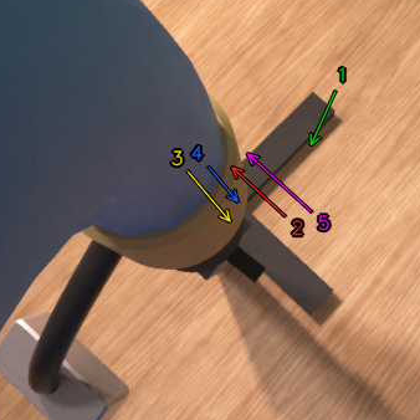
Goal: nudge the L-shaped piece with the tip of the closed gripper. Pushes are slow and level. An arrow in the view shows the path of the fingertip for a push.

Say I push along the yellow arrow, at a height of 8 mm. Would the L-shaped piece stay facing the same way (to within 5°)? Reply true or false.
false
